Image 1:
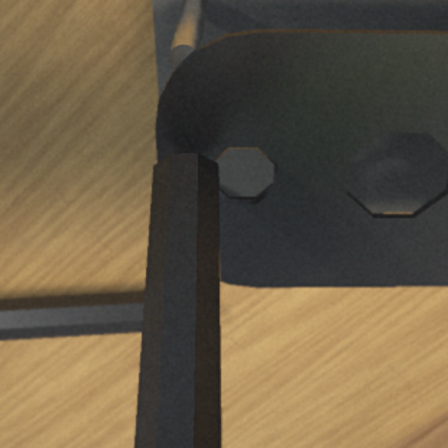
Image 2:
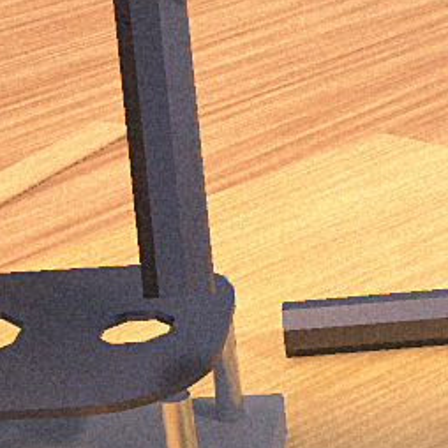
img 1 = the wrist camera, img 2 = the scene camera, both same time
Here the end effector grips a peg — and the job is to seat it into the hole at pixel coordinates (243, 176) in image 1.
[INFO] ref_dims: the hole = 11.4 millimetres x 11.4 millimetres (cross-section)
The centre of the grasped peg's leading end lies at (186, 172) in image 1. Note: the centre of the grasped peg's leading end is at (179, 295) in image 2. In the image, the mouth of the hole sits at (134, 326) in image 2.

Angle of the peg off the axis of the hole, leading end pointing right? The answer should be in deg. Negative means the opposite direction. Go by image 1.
-4
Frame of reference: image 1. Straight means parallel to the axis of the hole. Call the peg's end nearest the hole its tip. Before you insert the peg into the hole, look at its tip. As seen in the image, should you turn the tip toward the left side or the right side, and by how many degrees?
The right side, 4 degrees
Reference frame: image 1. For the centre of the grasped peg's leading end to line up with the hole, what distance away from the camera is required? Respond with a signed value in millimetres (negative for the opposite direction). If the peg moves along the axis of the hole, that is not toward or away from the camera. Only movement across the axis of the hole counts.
5
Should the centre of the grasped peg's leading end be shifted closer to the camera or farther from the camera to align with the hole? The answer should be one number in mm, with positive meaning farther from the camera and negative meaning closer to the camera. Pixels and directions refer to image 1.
5
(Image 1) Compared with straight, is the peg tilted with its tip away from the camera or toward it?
It's tilted with its tip toward the camera.
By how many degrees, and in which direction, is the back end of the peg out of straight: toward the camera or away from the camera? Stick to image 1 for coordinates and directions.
20°, away from the camera
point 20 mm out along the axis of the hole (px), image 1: (242, 250)
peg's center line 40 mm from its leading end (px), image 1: (179, 425)
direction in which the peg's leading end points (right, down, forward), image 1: [-0.06, -0.77, 0.64]
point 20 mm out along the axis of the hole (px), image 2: (117, 210)
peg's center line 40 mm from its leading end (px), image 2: (153, 38)
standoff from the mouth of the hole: 8 mm
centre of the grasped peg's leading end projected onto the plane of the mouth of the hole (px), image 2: (185, 339)
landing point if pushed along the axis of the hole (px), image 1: (190, 148)
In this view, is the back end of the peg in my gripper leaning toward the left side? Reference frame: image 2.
No
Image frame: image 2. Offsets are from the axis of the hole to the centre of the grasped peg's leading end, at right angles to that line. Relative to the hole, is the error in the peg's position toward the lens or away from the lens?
Toward the lens
